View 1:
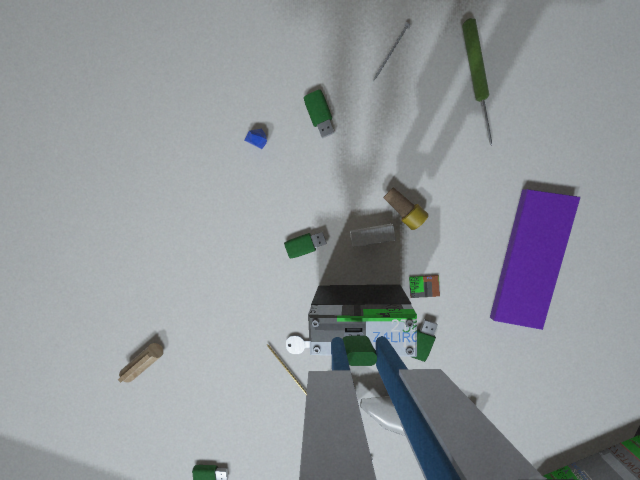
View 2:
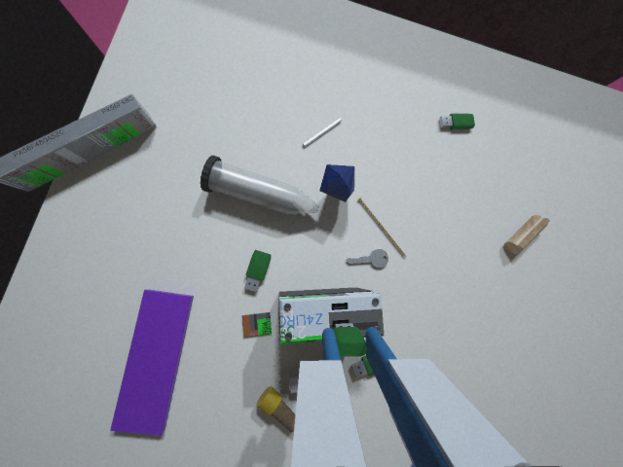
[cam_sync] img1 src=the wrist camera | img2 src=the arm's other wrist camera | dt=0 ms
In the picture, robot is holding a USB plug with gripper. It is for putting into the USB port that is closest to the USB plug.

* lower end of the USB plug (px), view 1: [353, 335]
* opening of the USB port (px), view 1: [353, 331]
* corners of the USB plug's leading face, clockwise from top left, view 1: [344, 332], [362, 332], [362, 338], [344, 339]
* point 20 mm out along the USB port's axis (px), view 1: [354, 345]
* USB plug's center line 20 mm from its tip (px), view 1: [357, 346]
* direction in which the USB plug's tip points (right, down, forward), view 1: [0.00, 0.00, 1.00]
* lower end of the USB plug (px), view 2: [344, 326]
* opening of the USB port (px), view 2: [340, 323]
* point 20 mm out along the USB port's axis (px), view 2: [347, 329]
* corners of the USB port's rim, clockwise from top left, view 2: [332, 320], [348, 319], [349, 326], [332, 327]
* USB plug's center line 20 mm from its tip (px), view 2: [347, 337]
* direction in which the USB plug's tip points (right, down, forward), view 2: [0.00, 0.00, 1.00]
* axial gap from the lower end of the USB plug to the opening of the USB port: 8.3 mm
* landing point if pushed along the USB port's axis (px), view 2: [341, 324]
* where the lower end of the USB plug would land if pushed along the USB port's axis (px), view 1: [353, 330]
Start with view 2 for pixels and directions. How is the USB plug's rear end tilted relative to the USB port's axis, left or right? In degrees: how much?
6° left
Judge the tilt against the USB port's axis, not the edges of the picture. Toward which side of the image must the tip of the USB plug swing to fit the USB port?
Left
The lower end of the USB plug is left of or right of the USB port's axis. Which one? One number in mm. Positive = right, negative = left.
0.4
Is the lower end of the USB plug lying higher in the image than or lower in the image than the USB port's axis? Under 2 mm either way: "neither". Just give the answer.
neither
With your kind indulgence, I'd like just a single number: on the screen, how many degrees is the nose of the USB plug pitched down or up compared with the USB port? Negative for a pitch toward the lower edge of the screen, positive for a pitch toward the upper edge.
+8°
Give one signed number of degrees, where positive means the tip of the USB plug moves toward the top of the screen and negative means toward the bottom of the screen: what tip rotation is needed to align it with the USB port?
-8
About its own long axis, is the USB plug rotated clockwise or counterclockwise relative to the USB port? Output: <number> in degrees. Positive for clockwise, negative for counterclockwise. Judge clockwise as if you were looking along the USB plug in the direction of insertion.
1
